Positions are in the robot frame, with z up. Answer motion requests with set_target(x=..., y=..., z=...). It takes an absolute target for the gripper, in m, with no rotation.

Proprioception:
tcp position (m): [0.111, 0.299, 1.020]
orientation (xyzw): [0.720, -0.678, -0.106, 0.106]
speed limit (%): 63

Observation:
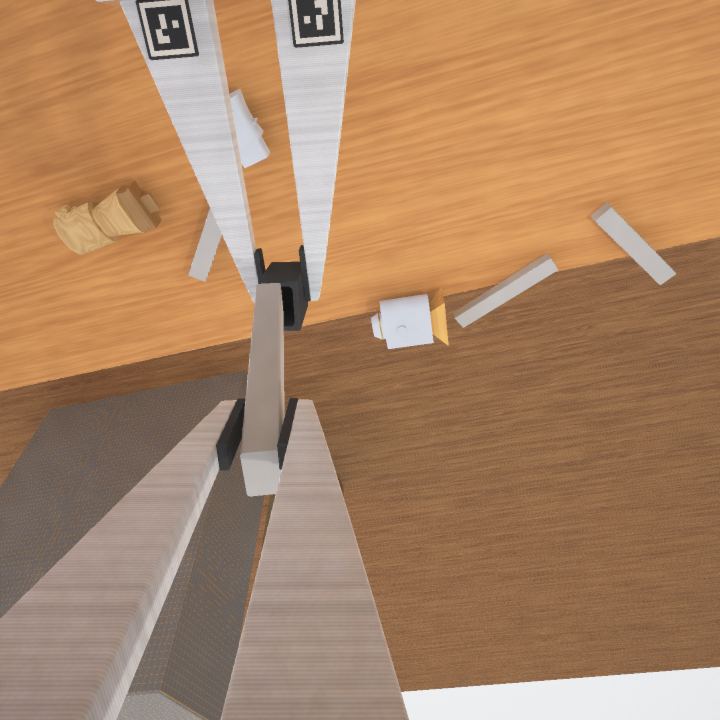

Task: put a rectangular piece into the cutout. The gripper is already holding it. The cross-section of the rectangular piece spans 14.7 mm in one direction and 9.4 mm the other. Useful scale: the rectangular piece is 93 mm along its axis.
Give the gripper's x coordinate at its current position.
0.111 m
